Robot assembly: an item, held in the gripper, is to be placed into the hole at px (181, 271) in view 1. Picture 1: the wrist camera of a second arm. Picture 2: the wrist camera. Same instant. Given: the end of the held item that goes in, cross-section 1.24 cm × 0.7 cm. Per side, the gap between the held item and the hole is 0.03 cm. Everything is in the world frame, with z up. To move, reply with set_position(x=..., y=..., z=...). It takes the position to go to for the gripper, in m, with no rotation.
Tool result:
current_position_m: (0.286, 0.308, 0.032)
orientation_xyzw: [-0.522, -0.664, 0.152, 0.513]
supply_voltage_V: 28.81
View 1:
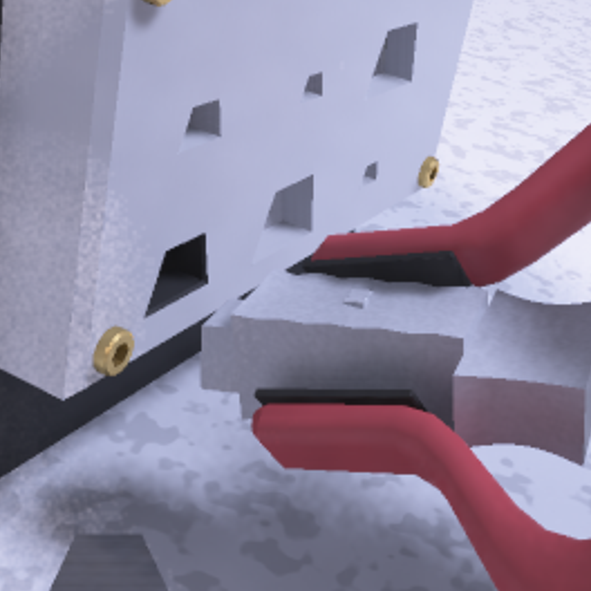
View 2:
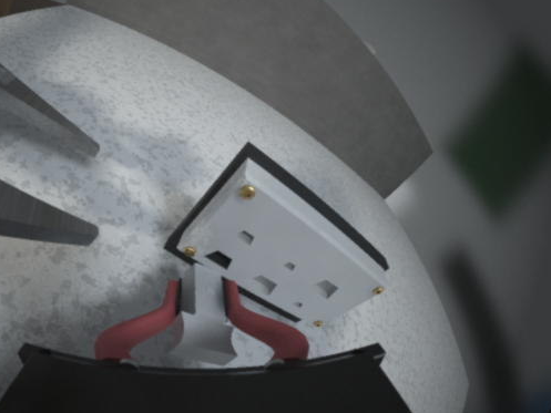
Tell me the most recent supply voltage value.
28.81 V
